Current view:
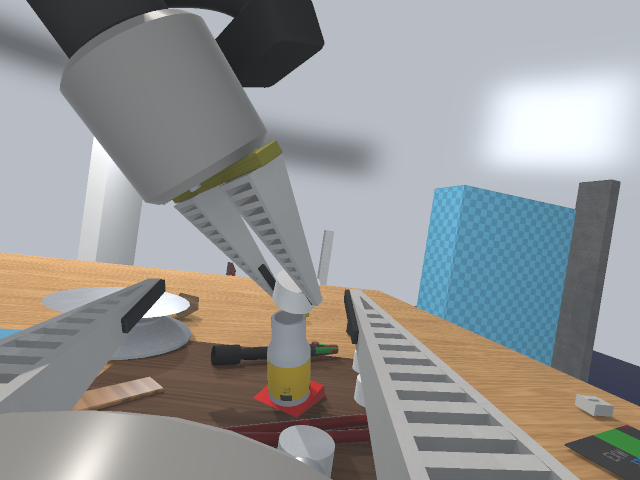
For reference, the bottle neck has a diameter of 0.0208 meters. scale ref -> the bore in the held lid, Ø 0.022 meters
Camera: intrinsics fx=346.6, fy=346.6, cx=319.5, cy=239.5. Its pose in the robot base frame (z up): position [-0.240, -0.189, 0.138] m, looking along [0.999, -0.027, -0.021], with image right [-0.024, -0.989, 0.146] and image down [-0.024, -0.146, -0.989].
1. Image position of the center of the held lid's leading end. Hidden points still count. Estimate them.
(293, 300)
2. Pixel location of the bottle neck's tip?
(288, 316)
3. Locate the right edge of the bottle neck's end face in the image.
(305, 316)
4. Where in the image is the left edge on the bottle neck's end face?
(271, 317)
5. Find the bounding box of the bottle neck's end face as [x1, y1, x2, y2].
[271, 309, 305, 325]
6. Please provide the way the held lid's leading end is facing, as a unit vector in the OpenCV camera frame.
[-0.24, 0.87, 0.43]
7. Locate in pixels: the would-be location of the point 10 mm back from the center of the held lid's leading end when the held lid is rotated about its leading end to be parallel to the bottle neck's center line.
(293, 284)
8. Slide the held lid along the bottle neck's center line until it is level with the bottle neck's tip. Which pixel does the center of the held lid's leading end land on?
(293, 317)
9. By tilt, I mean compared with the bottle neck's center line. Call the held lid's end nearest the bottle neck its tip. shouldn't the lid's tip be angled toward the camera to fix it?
yes
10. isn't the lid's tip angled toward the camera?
no
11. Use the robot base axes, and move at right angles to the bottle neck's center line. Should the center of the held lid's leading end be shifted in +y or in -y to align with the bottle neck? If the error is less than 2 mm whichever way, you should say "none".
+y
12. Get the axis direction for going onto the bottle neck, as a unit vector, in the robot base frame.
[0.24, -0.13, -0.96]
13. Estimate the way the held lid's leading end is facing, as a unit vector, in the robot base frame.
[0.41, 0.10, -0.91]
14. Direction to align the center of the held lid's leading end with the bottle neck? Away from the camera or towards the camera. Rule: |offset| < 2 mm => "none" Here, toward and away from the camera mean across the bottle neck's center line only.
none
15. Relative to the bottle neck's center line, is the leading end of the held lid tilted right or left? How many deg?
12° left
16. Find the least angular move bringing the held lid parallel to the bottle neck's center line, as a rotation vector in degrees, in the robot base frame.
[-13, 10, -5]
